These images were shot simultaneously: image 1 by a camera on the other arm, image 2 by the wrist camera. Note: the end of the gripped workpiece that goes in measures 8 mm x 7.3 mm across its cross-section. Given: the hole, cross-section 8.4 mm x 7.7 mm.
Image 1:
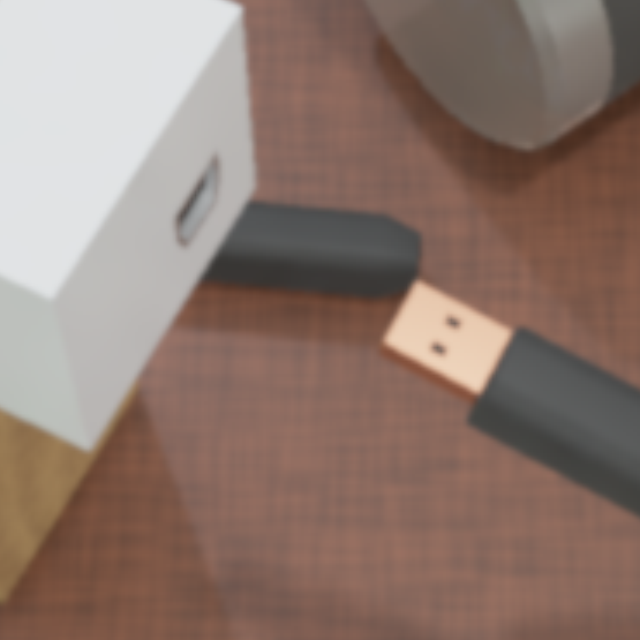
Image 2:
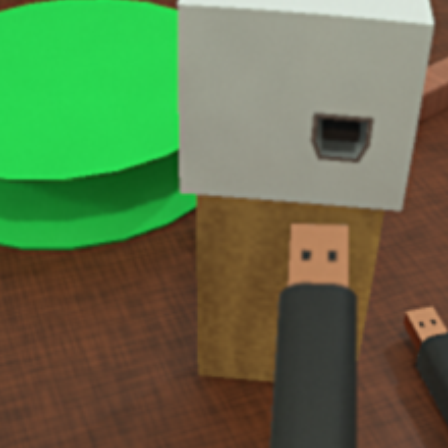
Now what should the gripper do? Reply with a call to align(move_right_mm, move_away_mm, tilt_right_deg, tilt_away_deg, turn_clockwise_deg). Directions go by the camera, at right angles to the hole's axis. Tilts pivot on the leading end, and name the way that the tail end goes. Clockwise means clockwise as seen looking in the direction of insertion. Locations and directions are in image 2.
align(3.0, 0.1, 0, -11, 3)
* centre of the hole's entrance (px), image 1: [198, 204]
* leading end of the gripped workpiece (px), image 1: [394, 322]
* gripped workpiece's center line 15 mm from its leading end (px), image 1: [514, 386]
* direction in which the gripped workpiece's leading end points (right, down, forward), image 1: [-0.88, -0.48, 0.06]
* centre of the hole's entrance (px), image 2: [341, 138]
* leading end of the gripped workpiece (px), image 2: [319, 239]
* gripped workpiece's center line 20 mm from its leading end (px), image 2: [316, 359]
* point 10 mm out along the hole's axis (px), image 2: [340, 173]
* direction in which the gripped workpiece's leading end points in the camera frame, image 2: [0.06, -0.80, 0.60]
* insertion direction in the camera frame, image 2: [0.07, -0.67, 0.74]
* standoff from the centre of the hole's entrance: 26.5 mm
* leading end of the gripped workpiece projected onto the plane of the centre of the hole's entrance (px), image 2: [322, 137]
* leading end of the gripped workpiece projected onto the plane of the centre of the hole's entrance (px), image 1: [185, 226]
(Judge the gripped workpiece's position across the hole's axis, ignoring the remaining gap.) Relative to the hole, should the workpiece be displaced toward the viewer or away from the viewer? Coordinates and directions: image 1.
Away from the viewer
